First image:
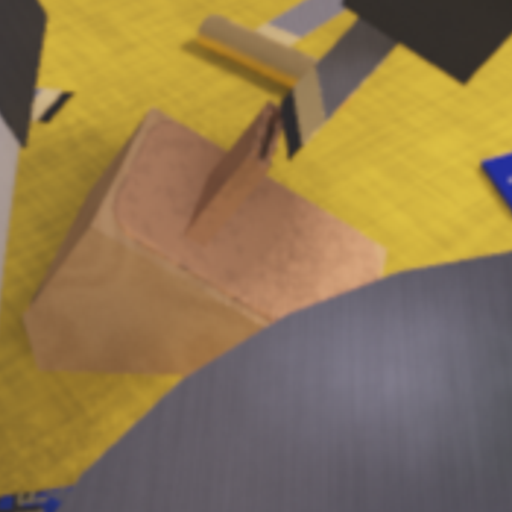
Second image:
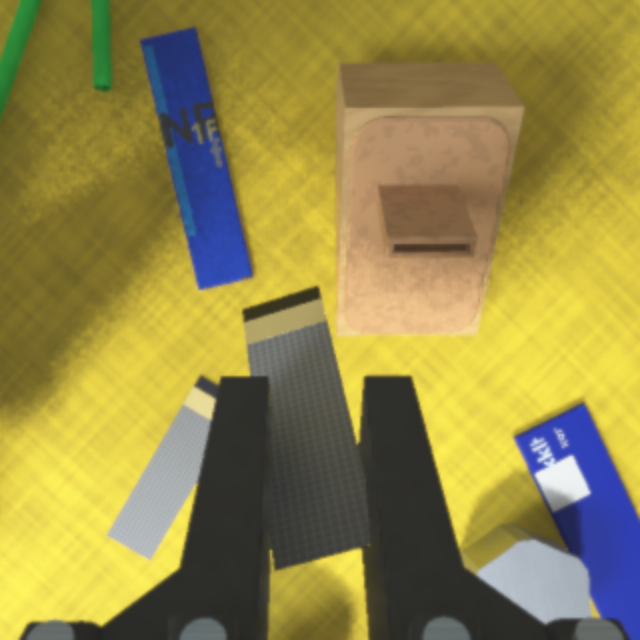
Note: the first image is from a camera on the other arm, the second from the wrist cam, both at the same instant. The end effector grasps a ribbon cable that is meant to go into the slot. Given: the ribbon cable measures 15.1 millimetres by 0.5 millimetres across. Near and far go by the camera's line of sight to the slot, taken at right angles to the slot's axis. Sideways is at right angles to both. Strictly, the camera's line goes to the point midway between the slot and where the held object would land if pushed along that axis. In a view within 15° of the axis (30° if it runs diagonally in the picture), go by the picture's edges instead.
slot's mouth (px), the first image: (269, 133)
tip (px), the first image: (284, 131)
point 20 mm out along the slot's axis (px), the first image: (322, 69)
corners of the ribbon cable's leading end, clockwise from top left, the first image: (279, 103), (281, 104), (289, 161), (287, 159)
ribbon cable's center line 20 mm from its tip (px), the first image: (358, 51)
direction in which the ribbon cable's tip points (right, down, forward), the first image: [-0.65, 0.68, 0.34]
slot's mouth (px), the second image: (431, 248)
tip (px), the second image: (280, 298)
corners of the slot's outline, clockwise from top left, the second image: (394, 245), (469, 244), (467, 252), (393, 252)
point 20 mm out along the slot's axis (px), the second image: (444, 299)
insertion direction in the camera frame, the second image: [0.00, -0.69, 0.73]
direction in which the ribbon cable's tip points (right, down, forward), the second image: [-0.14, -0.74, 0.66]
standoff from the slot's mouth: 27.1 mm
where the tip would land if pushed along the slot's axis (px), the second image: (282, 227)
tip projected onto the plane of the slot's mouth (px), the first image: (206, 226)
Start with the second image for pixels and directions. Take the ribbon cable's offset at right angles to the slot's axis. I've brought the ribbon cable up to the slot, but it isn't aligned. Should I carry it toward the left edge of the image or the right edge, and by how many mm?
The right edge, 31.4 mm
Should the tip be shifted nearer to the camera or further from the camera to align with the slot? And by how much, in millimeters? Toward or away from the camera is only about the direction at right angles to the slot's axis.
further, 10.4 mm
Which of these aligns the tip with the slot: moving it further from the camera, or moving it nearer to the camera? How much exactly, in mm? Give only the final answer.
further, 10.4 mm
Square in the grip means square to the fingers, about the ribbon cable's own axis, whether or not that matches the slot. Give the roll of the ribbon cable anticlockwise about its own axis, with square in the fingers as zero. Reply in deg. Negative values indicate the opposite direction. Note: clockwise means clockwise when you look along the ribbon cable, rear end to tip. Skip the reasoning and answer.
+16
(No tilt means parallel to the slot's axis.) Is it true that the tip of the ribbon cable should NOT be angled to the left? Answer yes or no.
yes
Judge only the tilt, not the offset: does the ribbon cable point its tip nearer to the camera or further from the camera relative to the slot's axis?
nearer
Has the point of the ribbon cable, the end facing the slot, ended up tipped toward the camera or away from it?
Toward the camera
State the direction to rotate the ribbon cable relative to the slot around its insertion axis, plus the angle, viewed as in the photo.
clockwise, 16°
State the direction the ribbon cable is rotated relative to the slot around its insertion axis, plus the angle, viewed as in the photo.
counterclockwise, 16°
